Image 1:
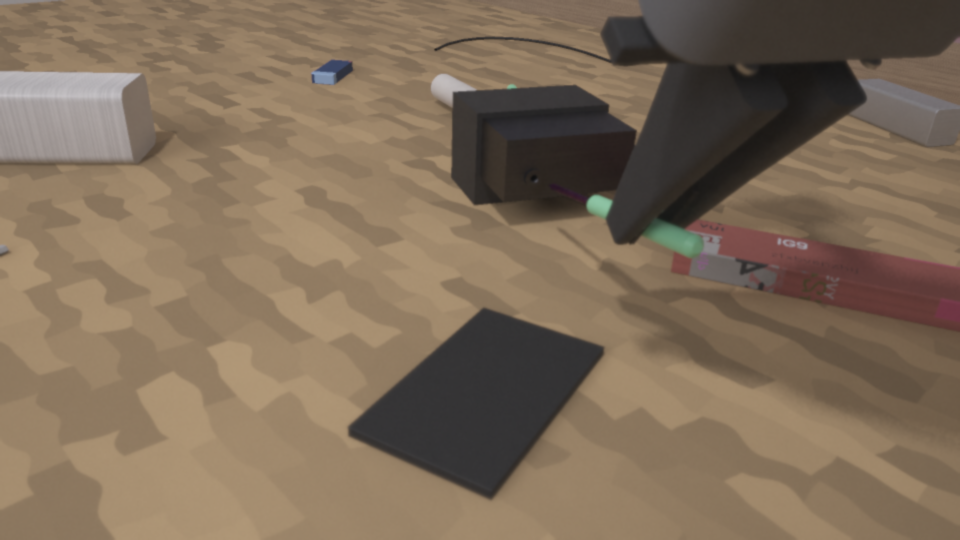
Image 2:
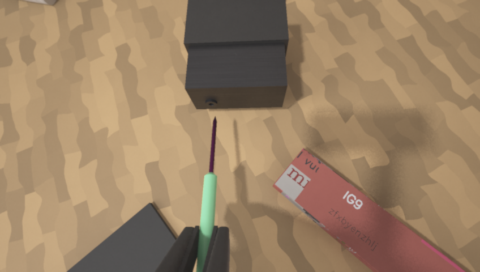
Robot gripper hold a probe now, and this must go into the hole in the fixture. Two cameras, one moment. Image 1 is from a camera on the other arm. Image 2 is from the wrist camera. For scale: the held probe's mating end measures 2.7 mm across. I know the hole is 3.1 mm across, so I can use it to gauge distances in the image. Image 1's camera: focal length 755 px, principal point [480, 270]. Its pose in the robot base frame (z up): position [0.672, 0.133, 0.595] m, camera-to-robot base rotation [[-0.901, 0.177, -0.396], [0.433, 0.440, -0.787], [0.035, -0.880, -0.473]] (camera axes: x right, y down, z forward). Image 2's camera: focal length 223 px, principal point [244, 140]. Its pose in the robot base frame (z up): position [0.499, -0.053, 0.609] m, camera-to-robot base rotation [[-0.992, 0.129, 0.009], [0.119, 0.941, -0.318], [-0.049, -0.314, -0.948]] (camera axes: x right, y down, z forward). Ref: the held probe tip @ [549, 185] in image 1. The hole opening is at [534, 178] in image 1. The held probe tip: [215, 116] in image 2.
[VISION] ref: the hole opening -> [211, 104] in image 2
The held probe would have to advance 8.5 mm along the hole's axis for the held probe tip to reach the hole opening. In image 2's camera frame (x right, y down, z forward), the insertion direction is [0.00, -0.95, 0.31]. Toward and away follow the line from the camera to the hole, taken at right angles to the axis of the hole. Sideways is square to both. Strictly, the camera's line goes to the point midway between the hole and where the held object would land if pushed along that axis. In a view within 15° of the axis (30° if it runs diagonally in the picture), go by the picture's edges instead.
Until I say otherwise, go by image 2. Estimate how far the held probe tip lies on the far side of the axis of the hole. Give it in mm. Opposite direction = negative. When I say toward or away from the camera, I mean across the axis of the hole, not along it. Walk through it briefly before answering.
Image 2: leading end at [215, 116], hole at [211, 104]
Image 1: leading end at [549, 185], hole at [534, 178]
Let g be the gap along the axis, d the offset away from image 2's camera, and s the offset to the right in image 2
s ≈ 3.0 mm
In image 2 it looks 7.2 mm out along the axis: 0.89 g + 0.46 d - 0.01 s = 7.2
In image 1 it looks -2.2 mm across the axis (down is positive): 0.85 d - 0.53 s = -2.2
Solving: g = 8.5 mm, d = -0.7 mm
Answer: -0.7

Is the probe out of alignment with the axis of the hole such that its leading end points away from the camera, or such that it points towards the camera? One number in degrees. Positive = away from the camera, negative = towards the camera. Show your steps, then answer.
If it were straight, the probe would be seen about 66° from end-on
It's seen about 55° from end-on
Its back end leans 66 - 55 = 11° towards the camera, so its leading end points away from the camera
Answer: 11

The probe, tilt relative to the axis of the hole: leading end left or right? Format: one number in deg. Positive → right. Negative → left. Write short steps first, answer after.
Leading end at [215, 116]
50 mm back along its center line: [209, 193]
If it were straight, that would be at [212, 196]
The difference has a component of 2.6 px left
At about 1.84 px/mm, that's 2.6 / 1.84 = 1.4 mm
Its back end leans asin(1.4 / 50) = 2° that way, so its leading end points right
Answer: 2

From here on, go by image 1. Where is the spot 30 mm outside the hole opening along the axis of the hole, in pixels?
[564, 206]

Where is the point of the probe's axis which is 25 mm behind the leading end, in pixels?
[576, 196]

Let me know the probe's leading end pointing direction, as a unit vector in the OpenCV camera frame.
[-0.34, -0.28, 0.90]

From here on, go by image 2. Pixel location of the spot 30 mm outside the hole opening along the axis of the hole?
[209, 148]

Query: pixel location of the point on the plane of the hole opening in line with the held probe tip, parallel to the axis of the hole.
[215, 104]

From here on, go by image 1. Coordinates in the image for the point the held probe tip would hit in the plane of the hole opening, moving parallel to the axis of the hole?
[540, 177]

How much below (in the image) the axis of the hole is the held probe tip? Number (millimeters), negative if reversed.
-2.2
